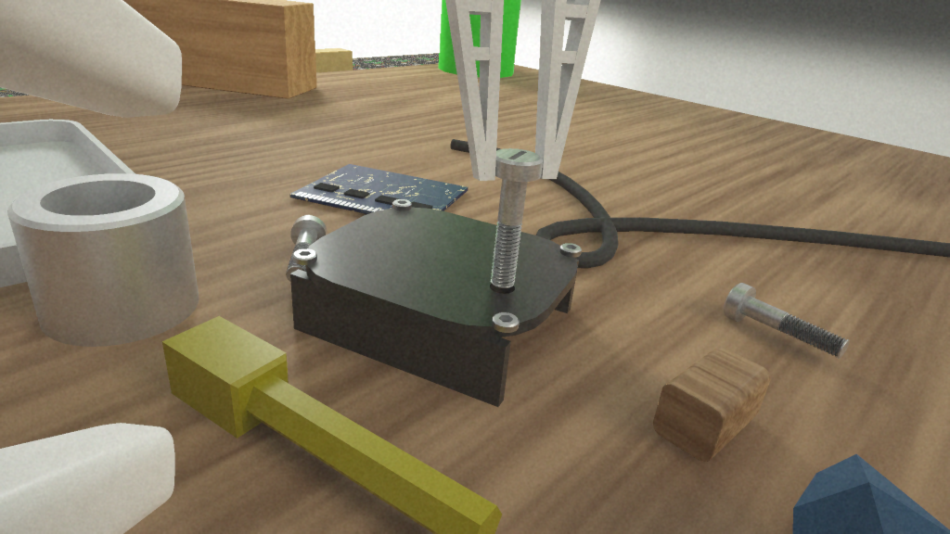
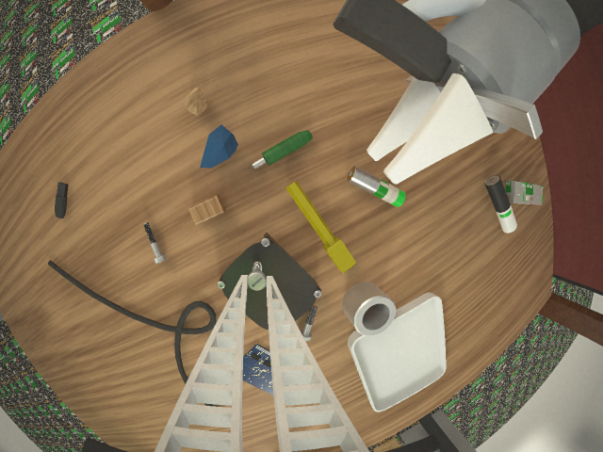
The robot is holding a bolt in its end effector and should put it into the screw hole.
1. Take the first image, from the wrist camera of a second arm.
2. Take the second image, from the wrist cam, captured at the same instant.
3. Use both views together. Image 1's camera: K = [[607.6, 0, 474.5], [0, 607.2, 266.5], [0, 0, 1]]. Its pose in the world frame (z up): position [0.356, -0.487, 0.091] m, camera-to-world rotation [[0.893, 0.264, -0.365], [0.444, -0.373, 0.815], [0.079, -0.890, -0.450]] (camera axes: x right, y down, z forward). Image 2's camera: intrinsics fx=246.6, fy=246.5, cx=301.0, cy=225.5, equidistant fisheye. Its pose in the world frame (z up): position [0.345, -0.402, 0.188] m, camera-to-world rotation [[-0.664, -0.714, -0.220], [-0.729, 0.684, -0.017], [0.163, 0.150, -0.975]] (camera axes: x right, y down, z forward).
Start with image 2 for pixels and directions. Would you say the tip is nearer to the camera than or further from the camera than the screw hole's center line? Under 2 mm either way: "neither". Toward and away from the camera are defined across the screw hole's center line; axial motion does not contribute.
neither

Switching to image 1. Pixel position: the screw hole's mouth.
[502, 287]

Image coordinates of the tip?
[502, 282]

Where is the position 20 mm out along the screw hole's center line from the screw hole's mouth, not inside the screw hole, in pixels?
[510, 212]

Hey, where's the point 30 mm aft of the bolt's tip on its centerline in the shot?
[516, 165]

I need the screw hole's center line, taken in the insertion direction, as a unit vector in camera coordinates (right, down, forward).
[-0.08, 0.89, 0.45]

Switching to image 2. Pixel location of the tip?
[257, 265]

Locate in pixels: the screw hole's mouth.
[257, 264]

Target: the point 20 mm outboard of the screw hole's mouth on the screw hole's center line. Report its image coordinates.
[257, 274]

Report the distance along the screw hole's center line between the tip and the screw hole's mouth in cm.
0.1 cm

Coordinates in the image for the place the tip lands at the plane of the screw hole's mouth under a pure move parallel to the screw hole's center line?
[257, 264]

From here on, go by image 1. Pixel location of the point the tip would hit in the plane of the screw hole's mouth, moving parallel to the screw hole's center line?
[501, 287]

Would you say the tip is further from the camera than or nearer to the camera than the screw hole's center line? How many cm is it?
0.0 cm
